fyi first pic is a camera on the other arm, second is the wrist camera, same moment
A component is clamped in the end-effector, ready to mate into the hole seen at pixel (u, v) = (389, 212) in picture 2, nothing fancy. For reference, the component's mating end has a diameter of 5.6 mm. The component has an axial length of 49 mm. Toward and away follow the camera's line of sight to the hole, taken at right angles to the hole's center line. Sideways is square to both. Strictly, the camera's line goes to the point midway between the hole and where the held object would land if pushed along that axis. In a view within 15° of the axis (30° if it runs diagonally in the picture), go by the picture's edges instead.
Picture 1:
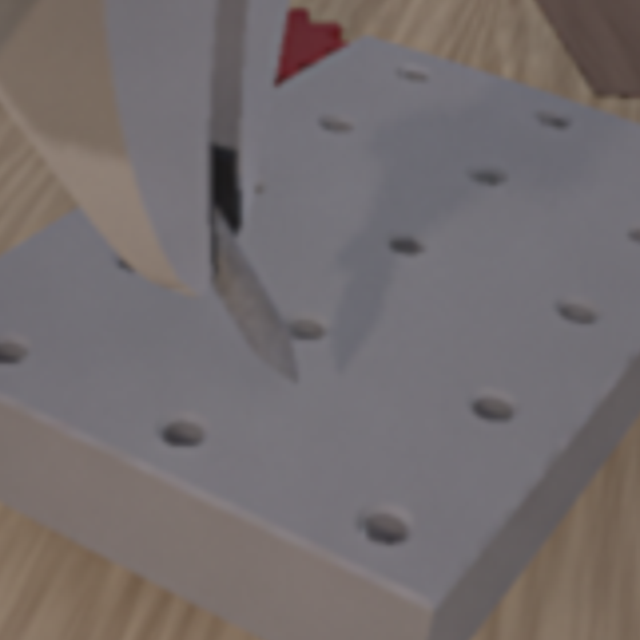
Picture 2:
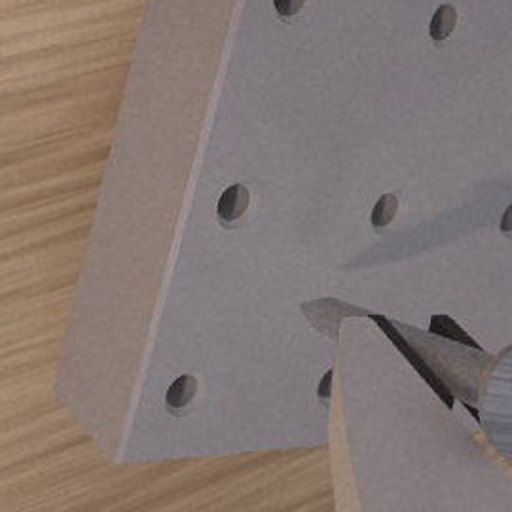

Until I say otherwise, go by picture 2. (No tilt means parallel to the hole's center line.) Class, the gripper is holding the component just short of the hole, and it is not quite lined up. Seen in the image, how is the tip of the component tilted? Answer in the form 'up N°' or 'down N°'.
down 8°

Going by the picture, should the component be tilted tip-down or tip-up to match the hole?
tip-up

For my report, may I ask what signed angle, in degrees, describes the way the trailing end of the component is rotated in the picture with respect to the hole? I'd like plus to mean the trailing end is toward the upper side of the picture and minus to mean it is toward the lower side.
+8°

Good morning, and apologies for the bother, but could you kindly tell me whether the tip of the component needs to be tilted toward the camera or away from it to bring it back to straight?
Toward

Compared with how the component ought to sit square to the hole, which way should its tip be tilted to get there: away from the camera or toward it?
Toward it

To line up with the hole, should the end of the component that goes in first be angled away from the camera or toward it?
toward

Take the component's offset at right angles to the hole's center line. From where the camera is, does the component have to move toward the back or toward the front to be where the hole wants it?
back

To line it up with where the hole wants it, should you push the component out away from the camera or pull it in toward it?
Push out

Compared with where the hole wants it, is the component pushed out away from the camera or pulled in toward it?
Pulled in

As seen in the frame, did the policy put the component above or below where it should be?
Below

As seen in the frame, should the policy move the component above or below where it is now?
Above

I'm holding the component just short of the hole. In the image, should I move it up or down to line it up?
up
